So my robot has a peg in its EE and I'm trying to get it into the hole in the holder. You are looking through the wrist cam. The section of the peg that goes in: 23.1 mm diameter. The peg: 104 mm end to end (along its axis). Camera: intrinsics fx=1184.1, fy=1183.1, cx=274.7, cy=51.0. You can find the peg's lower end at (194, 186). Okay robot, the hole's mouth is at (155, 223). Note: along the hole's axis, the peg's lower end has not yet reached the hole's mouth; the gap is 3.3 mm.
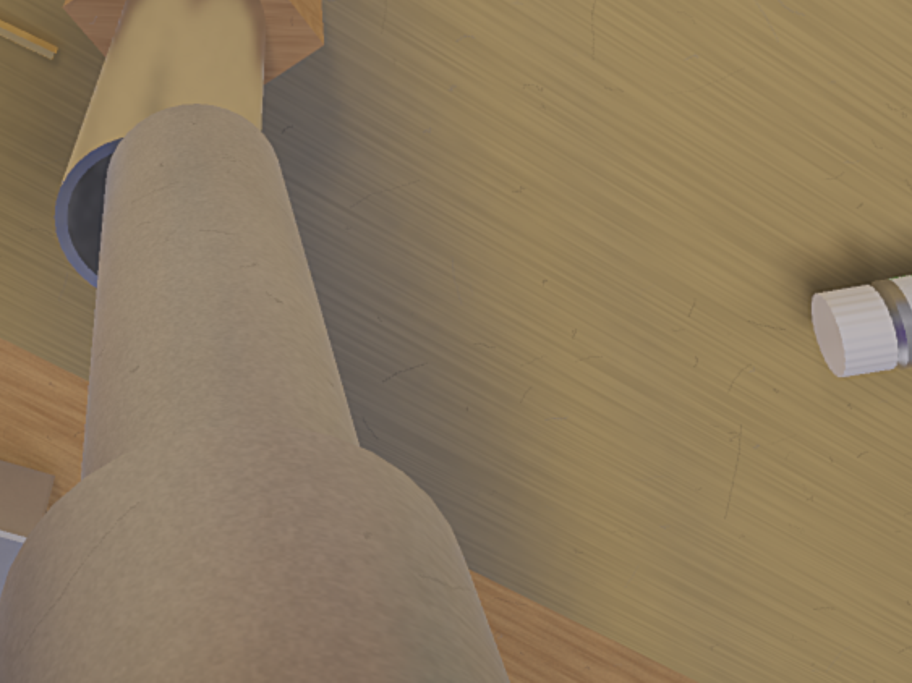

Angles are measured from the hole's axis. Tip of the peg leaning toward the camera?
No

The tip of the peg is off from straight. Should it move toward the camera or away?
toward

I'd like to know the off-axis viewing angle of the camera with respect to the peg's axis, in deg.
23

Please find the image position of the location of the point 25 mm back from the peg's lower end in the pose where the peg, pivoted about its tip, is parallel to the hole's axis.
(177, 299)

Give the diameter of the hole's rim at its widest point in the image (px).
177

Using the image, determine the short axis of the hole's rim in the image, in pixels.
150

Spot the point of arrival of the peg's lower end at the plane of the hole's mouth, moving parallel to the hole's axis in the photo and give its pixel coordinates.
(196, 174)

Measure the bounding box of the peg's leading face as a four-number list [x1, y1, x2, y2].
[105, 104, 281, 266]

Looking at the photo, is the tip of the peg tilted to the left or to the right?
To the left.

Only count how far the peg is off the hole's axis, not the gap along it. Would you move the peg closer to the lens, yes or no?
No

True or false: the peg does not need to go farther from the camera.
False

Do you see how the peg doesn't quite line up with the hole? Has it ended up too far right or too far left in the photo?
It's ended up too far right.

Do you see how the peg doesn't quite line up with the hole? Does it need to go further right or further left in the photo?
It needs to go further left.
